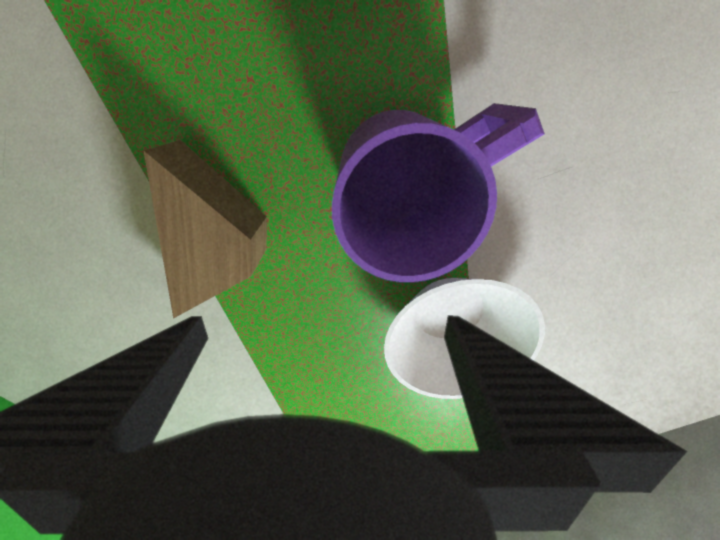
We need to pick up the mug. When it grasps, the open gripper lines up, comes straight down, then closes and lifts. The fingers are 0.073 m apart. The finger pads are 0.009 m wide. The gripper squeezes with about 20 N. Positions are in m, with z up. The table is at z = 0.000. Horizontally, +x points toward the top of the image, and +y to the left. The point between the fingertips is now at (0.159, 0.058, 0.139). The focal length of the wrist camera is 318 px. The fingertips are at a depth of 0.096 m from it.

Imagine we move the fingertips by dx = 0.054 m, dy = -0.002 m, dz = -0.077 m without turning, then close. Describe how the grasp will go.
A finger hits the mug on the way in.

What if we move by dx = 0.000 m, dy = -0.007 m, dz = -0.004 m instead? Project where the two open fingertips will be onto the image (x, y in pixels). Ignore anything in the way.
(233, 318) and (465, 318)

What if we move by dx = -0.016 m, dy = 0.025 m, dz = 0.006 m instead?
(130, 379) and (363, 378)

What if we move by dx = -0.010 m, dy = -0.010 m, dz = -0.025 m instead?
(263, 304) and (452, 303)

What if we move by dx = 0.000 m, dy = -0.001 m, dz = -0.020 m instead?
(230, 290) and (433, 289)

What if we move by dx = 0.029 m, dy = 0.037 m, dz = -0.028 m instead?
(105, 205) and (325, 205)

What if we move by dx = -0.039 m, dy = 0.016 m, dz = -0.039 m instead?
(225, 336) and (380, 336)

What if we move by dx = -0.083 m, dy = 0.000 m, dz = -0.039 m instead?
(272, 398) and (407, 398)

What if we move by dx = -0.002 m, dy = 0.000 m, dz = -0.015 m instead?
(224, 302) and (434, 301)
